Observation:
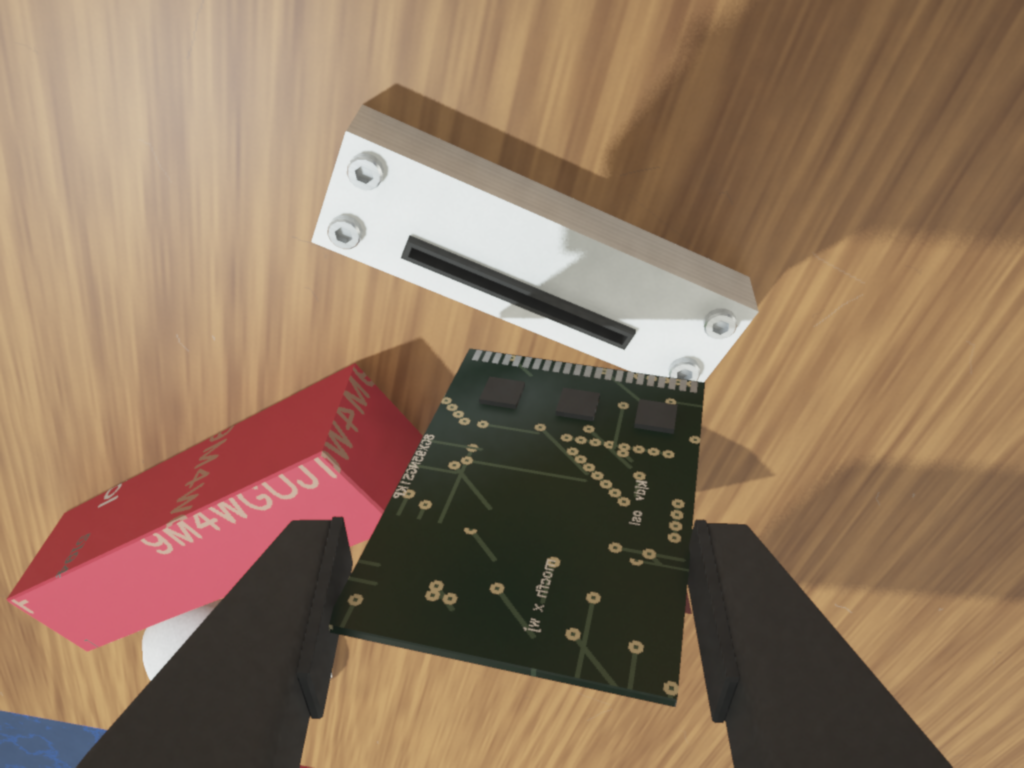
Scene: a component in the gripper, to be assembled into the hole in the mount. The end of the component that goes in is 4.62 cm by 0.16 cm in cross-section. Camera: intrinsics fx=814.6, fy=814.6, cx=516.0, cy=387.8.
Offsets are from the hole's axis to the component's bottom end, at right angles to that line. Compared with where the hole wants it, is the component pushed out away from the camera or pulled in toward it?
Pushed out

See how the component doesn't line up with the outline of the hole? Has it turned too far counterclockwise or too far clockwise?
counterclockwise

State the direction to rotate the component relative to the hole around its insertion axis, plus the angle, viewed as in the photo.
clockwise, 23°

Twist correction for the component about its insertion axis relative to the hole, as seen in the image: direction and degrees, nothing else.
clockwise 23°

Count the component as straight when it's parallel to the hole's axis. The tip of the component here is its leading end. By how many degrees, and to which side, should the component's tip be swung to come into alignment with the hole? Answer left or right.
9 degrees, left

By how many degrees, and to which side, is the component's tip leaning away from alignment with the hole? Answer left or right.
9 degrees, right

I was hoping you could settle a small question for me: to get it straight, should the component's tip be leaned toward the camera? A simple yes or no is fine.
Yes

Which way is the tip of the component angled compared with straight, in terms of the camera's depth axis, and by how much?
Away from the camera, 3°

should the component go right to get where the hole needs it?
no
